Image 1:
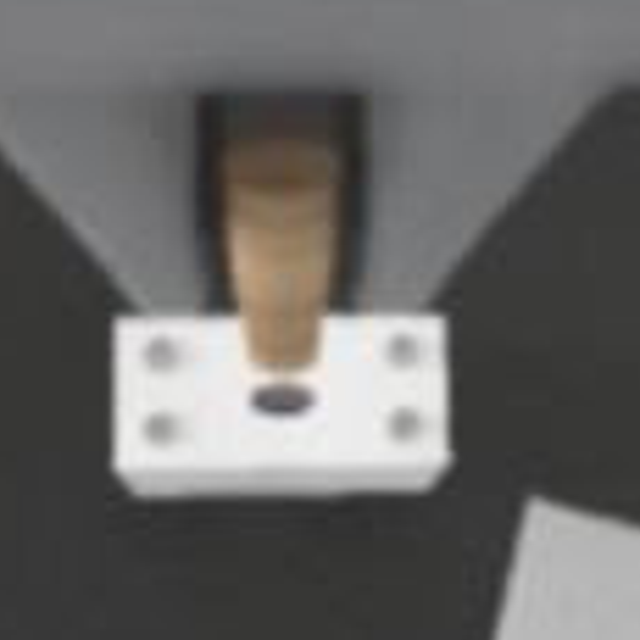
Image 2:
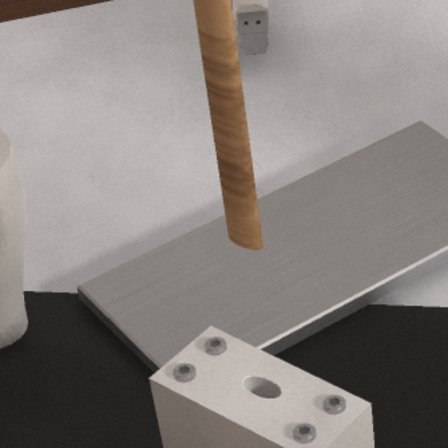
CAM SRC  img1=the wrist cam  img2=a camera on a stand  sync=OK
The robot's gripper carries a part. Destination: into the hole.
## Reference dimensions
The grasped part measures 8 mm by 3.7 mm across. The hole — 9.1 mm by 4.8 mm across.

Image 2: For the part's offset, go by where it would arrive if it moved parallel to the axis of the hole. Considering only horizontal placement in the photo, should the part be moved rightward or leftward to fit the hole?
It should be moved leftward.
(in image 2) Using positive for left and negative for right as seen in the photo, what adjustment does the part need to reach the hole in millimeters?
+0.8 mm
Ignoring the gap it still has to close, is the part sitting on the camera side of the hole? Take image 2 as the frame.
No
